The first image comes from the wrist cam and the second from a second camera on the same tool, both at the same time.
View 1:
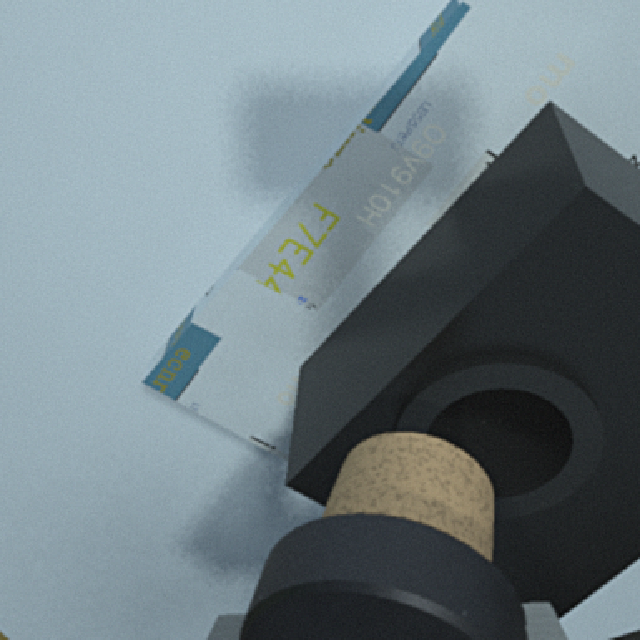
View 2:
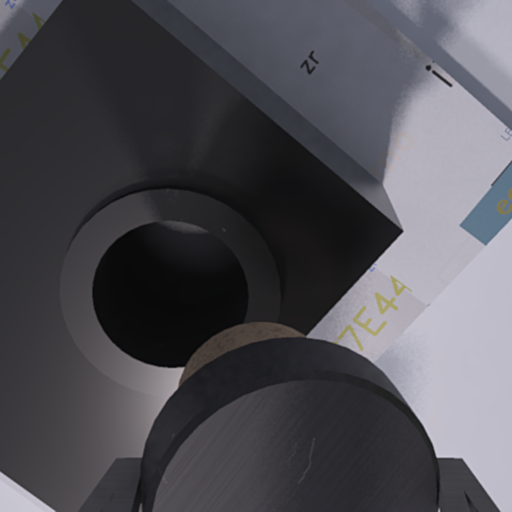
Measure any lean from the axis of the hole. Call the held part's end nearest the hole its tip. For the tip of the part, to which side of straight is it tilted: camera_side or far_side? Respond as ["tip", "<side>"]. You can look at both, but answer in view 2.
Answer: ["tip", "far_side"]

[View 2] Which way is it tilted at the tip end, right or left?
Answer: left

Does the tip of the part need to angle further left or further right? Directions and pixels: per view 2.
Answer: Further right

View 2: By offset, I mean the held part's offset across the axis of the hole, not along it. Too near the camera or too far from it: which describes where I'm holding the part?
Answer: Too far from it.

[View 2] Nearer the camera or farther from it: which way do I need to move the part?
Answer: Nearer the camera.

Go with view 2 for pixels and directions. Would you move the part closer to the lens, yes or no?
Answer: Yes

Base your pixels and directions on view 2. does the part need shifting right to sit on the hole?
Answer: no

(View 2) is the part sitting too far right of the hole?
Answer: yes
